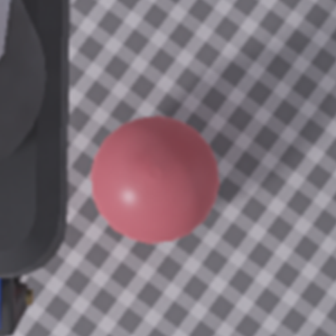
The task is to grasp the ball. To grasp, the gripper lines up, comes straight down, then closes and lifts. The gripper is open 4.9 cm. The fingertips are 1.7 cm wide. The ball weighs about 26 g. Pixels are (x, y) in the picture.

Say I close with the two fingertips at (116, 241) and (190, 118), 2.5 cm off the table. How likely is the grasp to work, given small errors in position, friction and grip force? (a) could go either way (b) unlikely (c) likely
c
